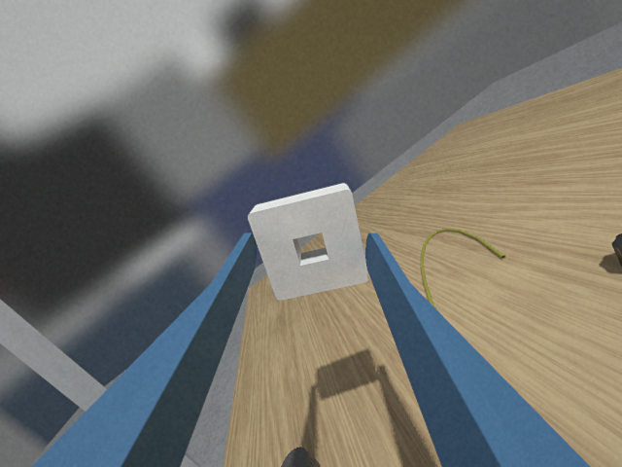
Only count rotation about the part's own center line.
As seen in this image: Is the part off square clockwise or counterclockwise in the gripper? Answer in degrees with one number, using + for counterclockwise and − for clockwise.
14
